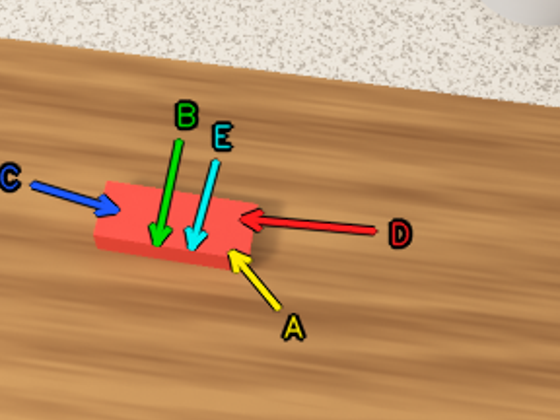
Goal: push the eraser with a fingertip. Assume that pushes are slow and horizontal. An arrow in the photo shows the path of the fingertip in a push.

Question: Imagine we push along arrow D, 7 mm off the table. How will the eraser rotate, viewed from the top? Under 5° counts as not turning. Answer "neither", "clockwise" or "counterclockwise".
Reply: neither
